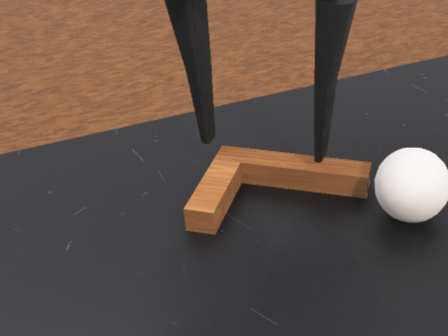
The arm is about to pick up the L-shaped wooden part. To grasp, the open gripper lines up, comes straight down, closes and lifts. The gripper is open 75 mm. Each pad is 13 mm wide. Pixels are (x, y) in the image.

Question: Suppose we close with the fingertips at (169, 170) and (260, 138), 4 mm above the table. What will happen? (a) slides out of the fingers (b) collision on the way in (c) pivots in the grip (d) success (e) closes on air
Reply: e
